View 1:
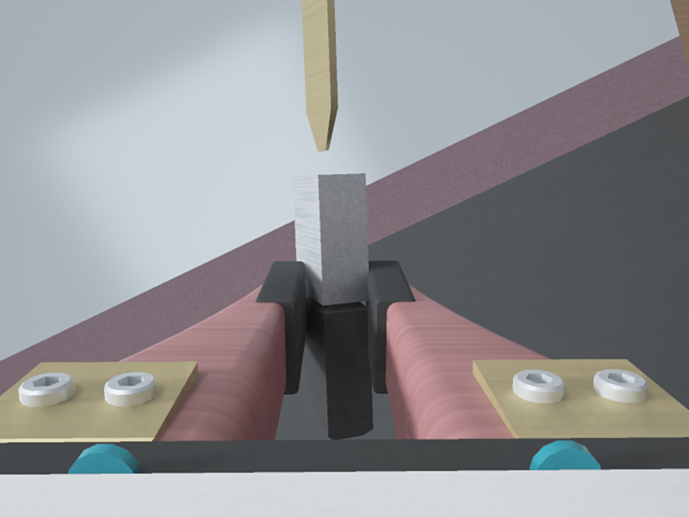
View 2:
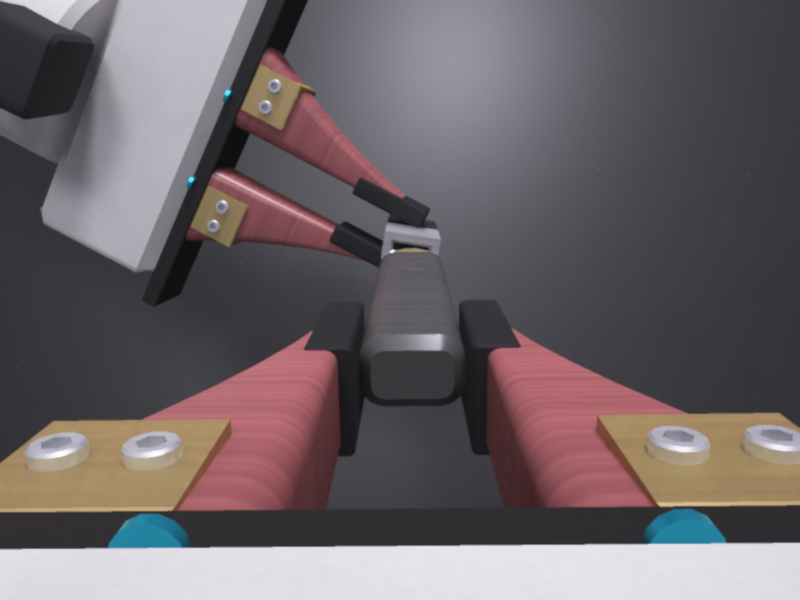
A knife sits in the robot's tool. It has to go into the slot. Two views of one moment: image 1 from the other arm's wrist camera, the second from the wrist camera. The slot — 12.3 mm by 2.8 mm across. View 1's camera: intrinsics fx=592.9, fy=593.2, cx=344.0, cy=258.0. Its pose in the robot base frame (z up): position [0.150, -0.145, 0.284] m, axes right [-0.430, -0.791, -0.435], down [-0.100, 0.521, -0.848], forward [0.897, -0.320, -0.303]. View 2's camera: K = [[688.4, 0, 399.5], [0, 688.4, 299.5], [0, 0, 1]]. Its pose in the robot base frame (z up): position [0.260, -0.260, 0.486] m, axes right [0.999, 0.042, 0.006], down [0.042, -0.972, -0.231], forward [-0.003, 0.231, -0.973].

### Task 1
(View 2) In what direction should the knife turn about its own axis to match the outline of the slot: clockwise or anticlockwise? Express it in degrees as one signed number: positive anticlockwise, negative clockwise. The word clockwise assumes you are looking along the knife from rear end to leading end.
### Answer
-9.7

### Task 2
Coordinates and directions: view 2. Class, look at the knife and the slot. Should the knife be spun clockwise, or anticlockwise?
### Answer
clockwise

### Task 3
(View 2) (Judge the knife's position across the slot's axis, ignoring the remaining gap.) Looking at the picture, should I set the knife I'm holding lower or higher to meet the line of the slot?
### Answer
lower

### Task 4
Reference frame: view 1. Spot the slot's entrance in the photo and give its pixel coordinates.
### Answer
(327, 175)

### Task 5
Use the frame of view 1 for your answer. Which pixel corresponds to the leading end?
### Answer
(323, 150)

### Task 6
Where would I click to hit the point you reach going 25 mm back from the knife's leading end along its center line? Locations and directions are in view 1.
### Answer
(318, 22)

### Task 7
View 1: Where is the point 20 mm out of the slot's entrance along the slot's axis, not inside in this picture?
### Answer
(323, 74)

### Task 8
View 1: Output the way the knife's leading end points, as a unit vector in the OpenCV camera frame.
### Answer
[0.03, 0.99, 0.13]

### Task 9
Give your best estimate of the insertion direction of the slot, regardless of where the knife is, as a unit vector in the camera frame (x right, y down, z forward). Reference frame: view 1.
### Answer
[0.03, 0.99, 0.13]

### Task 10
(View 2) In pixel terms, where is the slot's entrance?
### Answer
(410, 249)

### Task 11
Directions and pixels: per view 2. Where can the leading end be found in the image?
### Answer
(410, 249)

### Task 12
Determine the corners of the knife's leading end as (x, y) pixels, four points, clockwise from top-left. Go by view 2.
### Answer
(405, 248), (415, 248), (416, 250), (405, 250)

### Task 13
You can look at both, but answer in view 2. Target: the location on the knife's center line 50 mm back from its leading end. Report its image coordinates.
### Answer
(411, 279)

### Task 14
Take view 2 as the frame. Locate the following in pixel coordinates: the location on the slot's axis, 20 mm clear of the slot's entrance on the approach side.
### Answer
(410, 259)

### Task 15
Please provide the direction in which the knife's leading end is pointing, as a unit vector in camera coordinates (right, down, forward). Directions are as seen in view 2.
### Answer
[0.01, -0.23, 0.97]

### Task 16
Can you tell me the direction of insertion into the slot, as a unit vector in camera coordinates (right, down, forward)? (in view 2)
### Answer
[0.01, -0.23, 0.97]

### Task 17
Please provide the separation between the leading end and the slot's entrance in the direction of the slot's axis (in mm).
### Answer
4.9 mm

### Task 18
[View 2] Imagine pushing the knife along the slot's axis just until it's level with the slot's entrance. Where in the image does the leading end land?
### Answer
(410, 247)

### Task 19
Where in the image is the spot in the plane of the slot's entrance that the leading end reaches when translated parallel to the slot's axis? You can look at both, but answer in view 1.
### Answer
(324, 175)

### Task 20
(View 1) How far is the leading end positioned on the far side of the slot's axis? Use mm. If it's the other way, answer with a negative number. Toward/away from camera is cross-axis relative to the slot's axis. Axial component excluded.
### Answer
-0.3

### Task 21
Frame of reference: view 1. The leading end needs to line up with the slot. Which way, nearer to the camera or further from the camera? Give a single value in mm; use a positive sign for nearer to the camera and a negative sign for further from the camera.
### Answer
-0.3

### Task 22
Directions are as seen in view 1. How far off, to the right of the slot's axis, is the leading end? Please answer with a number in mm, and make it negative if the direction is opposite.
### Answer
-0.6
